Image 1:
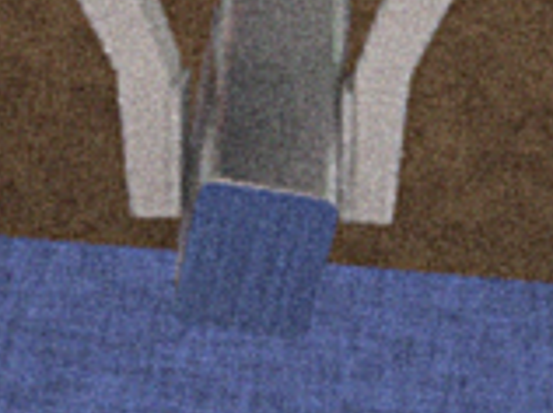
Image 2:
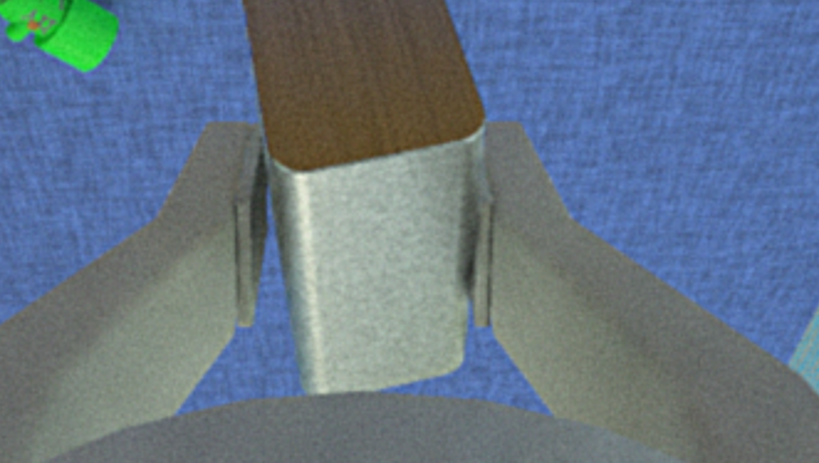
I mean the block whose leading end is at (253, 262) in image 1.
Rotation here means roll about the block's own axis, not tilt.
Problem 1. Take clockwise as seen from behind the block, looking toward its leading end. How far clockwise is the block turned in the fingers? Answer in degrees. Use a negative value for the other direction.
-12.0

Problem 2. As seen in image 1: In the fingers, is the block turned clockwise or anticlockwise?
Clockwise

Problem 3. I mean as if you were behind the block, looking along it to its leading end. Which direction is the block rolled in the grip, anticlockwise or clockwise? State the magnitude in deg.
12.0 deg anticlockwise

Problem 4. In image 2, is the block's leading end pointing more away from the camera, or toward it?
Away
